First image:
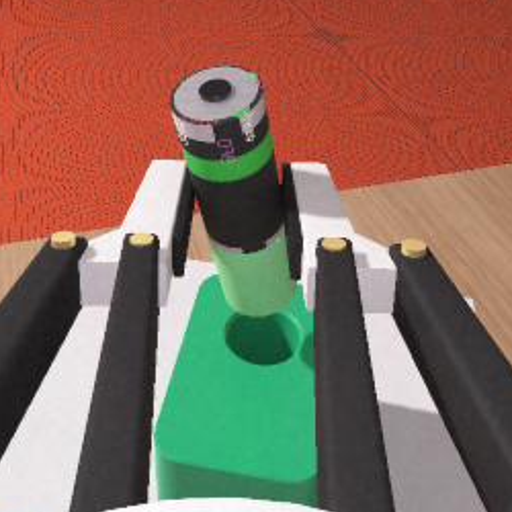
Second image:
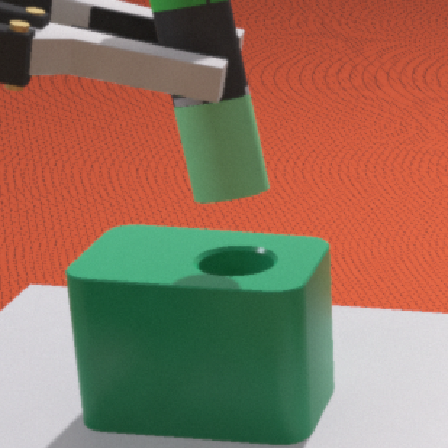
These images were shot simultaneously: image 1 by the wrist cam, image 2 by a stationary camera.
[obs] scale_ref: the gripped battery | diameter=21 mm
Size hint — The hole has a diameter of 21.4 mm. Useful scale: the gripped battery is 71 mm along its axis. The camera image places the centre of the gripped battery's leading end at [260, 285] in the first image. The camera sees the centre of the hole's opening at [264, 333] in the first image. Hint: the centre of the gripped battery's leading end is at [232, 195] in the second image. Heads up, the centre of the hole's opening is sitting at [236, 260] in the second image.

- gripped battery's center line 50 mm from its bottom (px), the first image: [230, 157]
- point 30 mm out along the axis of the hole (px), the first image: [268, 255]
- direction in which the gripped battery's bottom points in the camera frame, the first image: [0.17, 0.77, 0.62]
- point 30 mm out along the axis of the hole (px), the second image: [229, 160]
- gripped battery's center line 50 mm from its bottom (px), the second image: [193, 15]
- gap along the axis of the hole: 19 mm
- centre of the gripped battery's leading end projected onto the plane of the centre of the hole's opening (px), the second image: [236, 258]
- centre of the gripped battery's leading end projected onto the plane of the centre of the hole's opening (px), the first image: [257, 333]

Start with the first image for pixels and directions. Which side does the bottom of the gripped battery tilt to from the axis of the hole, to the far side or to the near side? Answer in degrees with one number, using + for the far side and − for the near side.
+11

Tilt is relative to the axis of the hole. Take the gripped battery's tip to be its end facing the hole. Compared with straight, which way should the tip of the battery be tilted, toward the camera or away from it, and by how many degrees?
Toward the camera, 11°

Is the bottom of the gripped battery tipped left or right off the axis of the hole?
right

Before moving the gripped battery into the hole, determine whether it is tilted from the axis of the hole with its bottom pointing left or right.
right

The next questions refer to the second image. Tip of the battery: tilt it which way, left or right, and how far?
8° to the left

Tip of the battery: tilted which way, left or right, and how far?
8° to the right

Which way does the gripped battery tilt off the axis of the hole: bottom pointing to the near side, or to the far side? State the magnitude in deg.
near side, 12 deg

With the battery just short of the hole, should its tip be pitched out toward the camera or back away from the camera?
Back away from the camera
